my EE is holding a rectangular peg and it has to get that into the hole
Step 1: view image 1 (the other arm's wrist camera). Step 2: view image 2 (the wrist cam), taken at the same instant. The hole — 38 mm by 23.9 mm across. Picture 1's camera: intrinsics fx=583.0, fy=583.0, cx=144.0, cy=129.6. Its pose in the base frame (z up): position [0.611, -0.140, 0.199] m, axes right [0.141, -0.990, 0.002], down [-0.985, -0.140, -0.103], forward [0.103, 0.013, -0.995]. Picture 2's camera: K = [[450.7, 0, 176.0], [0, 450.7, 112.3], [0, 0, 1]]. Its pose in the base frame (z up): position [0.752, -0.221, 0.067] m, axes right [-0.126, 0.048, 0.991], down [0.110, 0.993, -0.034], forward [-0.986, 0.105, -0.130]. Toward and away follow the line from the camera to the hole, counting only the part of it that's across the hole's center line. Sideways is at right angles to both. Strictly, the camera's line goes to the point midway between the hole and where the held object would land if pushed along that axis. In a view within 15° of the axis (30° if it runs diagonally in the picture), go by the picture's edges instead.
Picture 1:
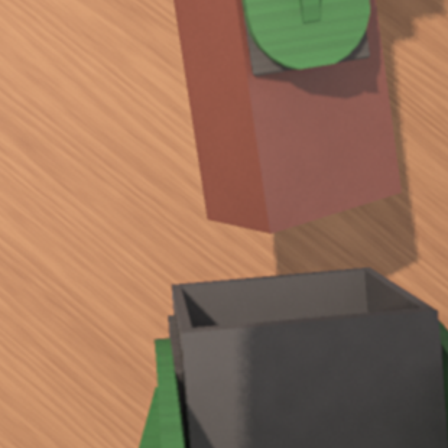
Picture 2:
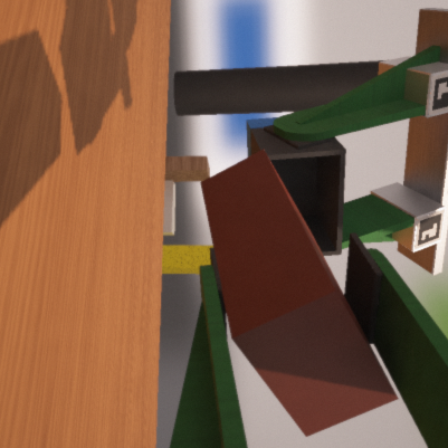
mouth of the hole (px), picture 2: (304, 207)
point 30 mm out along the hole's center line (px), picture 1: (275, 133)
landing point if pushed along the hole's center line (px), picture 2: (250, 187)
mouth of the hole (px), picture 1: (287, 295)
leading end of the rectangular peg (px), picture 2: (257, 207)
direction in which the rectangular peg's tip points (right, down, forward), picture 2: [-0.06, -0.39, 0.92]
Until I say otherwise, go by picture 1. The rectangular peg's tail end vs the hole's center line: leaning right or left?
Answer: left
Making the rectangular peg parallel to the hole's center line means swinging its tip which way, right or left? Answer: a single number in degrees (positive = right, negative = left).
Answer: -4
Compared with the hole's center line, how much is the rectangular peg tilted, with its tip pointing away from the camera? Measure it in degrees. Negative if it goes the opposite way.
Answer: +3
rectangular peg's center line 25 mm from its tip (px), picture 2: (278, 263)
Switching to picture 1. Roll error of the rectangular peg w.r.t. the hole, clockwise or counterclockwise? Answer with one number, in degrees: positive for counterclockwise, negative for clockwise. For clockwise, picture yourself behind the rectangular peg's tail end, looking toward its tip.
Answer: +26
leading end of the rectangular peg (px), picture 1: (303, 206)
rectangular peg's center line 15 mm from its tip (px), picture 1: (293, 137)
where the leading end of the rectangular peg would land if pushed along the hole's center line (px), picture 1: (307, 266)
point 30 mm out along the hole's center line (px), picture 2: (333, 262)
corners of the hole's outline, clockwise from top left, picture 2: (268, 160), (340, 154), (336, 250), (270, 255)
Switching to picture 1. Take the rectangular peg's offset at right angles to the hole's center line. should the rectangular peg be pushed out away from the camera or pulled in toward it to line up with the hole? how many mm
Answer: pulled in toward the camera, 20 mm
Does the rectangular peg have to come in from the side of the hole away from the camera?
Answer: Yes
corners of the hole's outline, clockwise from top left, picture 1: (180, 286), (364, 270), (421, 307), (191, 328)
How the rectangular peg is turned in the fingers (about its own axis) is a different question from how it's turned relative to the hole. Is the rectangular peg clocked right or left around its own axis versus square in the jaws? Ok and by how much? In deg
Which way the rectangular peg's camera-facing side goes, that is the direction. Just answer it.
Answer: 26° right
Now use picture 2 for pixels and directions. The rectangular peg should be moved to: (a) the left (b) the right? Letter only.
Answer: b
